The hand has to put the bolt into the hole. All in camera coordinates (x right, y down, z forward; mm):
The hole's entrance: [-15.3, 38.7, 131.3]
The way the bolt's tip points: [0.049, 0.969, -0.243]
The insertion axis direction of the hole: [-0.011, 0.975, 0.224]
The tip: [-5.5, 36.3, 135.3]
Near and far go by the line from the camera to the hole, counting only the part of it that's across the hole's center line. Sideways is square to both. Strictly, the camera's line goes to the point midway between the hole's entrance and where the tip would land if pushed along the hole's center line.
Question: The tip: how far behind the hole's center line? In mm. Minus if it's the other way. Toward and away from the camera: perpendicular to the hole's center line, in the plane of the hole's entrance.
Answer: 4
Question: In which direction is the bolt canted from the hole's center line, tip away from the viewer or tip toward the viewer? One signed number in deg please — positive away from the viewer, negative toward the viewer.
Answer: -27
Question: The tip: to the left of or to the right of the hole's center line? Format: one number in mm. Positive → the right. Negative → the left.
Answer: 10
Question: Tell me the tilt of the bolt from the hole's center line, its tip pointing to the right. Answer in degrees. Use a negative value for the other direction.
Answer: 1
